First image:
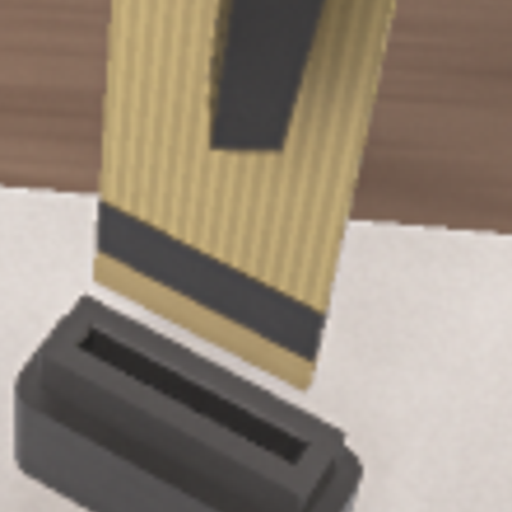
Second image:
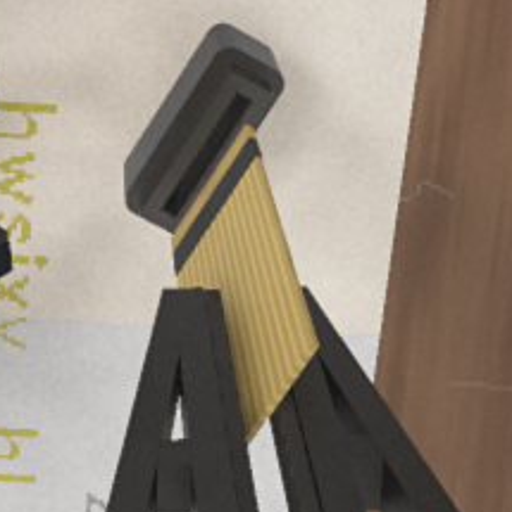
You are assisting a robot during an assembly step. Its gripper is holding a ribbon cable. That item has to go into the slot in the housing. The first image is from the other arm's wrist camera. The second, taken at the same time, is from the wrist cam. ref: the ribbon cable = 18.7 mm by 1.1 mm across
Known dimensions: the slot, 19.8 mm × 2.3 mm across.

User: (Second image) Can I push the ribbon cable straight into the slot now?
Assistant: Yes. It's lined up and straight, so guide it straight in.

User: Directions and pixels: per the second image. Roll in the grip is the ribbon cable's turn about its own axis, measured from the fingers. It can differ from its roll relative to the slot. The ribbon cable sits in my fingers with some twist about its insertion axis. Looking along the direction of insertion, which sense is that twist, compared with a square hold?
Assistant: Clockwise

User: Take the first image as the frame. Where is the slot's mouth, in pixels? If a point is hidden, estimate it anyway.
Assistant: (191, 391)

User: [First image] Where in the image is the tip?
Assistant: (200, 331)

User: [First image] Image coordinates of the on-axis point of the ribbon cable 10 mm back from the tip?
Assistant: (211, 251)

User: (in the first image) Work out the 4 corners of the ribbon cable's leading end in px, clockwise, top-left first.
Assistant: (100, 271), (312, 382), (305, 393), (92, 281)

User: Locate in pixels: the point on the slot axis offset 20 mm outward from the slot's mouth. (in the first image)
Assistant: (212, 238)

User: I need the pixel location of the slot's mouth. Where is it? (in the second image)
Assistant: (206, 157)

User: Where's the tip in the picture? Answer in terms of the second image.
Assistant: (211, 183)

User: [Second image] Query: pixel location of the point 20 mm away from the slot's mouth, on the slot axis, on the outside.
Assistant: (220, 222)

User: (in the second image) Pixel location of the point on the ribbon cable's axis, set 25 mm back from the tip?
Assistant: (230, 278)

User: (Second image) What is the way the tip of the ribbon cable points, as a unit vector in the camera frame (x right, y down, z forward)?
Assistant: [-0.04, -0.28, 0.96]

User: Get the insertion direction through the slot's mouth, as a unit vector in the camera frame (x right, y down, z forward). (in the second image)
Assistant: [-0.04, -0.28, 0.96]

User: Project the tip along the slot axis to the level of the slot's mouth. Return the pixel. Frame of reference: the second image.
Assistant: (206, 157)

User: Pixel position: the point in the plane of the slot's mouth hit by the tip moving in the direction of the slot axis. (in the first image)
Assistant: (192, 392)
